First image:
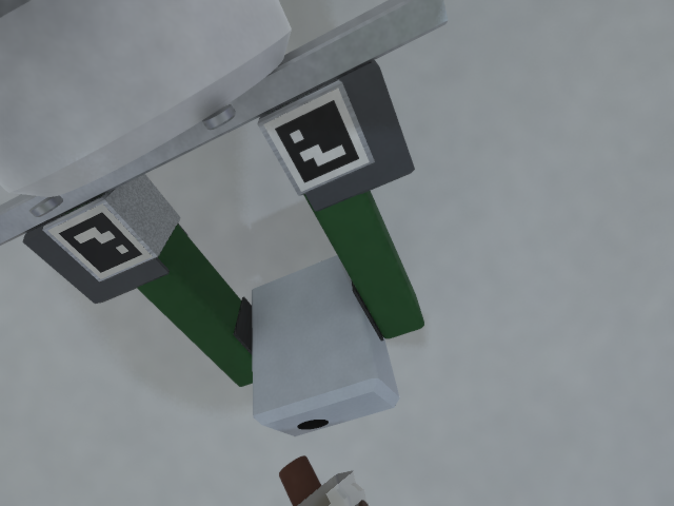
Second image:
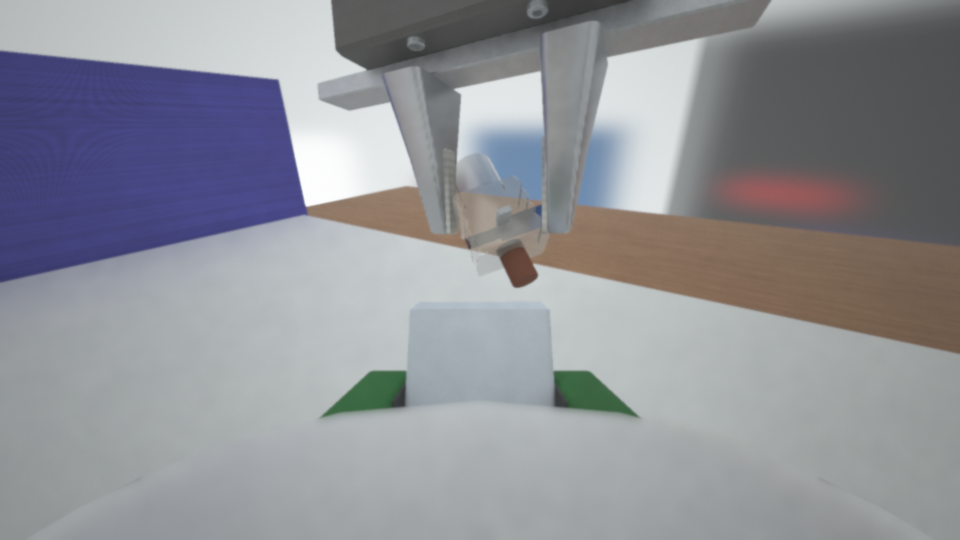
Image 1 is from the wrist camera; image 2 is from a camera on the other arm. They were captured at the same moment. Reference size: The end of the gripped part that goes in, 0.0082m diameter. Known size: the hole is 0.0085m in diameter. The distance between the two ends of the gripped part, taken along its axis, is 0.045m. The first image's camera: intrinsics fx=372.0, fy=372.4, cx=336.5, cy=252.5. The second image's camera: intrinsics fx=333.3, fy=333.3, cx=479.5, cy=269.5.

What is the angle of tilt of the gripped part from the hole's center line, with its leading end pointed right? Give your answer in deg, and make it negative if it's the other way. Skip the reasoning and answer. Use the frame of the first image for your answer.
-23
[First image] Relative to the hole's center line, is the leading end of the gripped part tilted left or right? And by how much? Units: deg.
23° left
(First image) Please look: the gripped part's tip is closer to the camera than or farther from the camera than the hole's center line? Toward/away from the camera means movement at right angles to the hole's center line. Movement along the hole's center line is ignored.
farther
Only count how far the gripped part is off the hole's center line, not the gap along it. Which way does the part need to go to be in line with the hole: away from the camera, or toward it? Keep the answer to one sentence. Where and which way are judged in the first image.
It needs to go toward the camera.
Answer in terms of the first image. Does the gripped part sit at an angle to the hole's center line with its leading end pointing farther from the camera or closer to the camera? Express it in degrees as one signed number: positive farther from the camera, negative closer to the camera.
2
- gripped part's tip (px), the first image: (292, 465)
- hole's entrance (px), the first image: (313, 424)
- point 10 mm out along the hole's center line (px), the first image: (317, 466)
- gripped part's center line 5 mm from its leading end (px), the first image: (301, 483)
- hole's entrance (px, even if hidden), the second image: (501, 309)
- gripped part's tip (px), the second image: (525, 281)
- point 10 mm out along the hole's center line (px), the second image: (501, 274)
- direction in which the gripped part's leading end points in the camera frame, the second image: [0.37, 0.84, -0.39]
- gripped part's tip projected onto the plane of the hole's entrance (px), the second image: (527, 309)
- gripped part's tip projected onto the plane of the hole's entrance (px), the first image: (290, 431)
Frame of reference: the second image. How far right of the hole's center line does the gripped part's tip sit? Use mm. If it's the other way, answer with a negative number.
7
